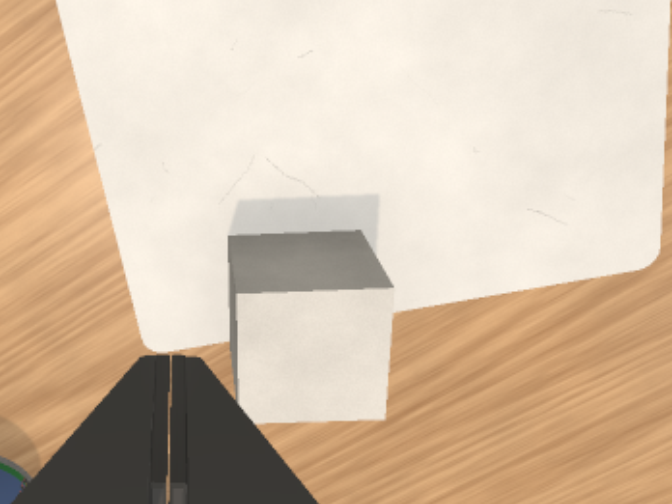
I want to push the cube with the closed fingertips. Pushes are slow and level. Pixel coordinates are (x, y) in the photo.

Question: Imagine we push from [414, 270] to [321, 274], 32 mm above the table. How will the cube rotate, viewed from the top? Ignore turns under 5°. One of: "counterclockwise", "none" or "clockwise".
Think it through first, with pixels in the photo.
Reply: In the photo, it goes mostly left.
The center of mass is at [302, 322].
The push's line passes above the center of mass.
Pushing left, above the center of mass, turns it counterclockwise.
Answer: counterclockwise
